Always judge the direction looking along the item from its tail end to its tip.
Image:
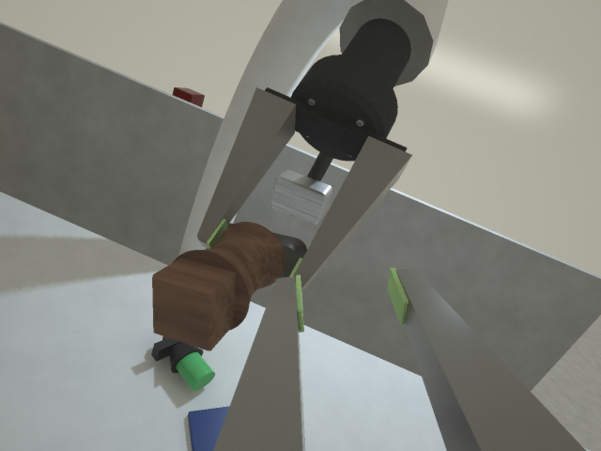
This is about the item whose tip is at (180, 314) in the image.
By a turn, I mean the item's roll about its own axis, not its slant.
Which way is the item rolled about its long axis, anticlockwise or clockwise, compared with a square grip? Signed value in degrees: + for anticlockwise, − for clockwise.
-15
